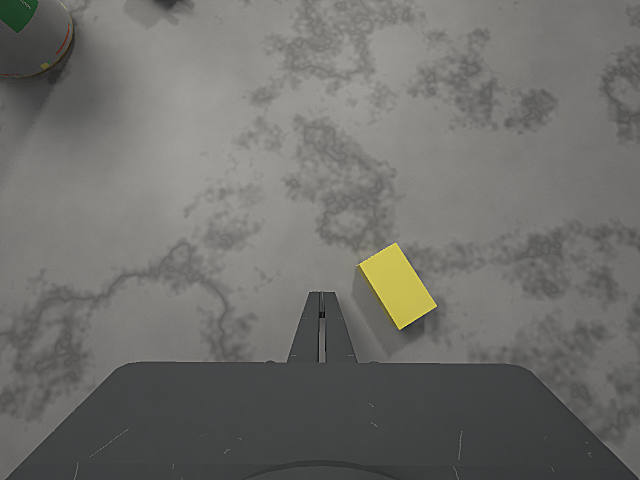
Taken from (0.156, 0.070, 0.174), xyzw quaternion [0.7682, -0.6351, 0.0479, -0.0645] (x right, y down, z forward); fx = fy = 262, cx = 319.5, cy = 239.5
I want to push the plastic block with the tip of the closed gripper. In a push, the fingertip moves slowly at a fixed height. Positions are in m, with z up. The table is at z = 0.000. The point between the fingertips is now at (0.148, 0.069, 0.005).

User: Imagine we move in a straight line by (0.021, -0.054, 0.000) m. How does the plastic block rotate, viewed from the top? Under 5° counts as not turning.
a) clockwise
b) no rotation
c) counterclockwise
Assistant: a

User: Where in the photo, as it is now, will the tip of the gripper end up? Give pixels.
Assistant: (411, 278)
